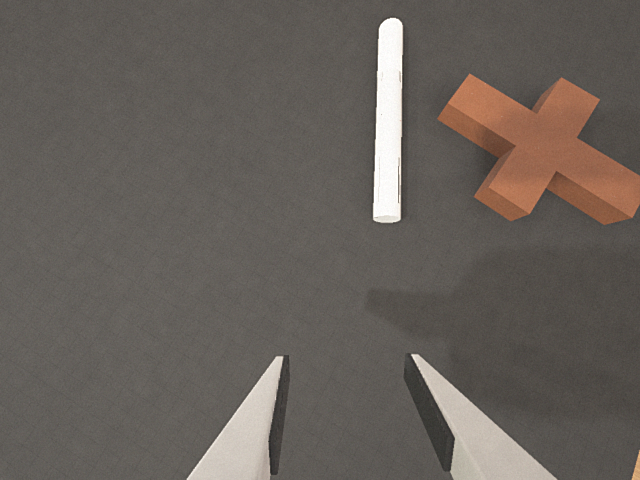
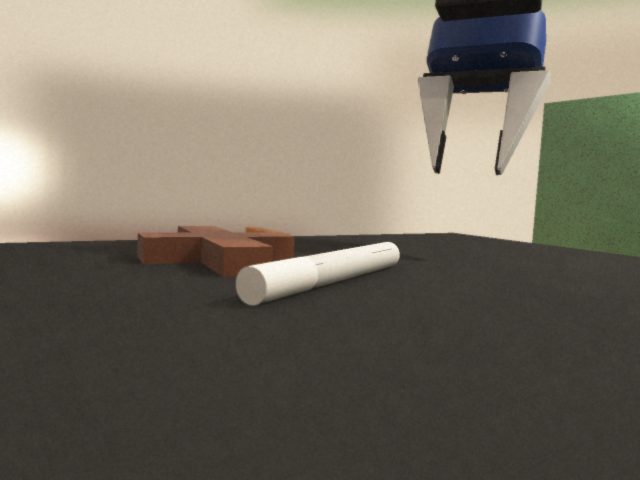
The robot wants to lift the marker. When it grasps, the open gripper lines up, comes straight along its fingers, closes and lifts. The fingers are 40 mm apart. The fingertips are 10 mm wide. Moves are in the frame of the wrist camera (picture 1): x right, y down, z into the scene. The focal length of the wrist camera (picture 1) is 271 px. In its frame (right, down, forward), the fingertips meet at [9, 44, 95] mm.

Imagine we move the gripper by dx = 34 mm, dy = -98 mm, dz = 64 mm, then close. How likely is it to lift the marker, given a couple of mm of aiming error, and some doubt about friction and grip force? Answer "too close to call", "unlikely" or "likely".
unlikely
